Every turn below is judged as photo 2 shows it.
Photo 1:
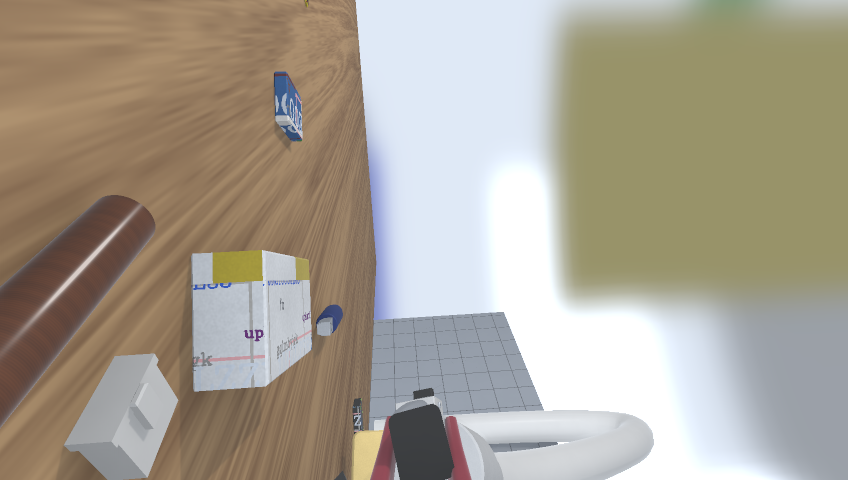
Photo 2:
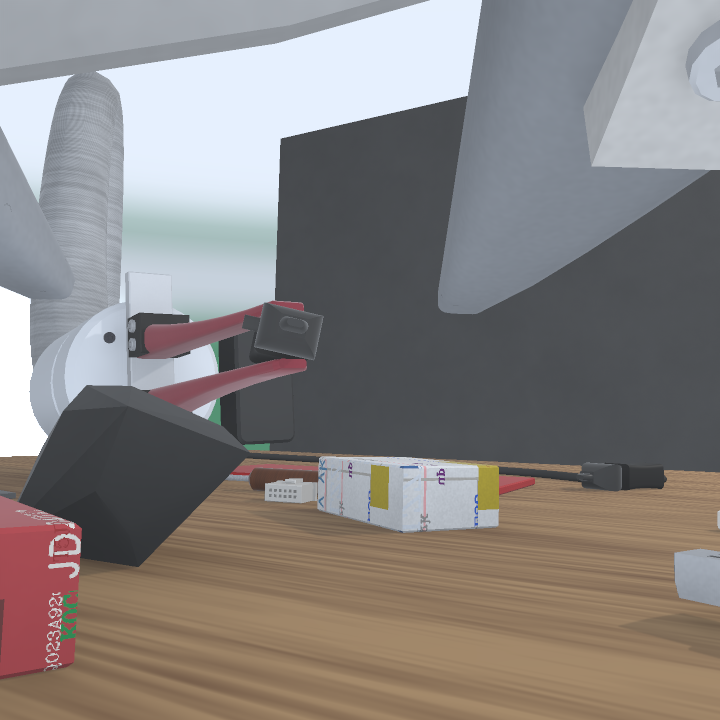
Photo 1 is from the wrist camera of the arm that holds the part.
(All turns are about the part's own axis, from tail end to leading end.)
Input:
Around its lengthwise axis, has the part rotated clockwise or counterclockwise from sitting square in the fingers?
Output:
clockwise
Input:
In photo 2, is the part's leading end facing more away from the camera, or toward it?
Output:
toward
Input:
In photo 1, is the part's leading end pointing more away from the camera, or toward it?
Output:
away
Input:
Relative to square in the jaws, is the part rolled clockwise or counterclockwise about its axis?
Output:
clockwise
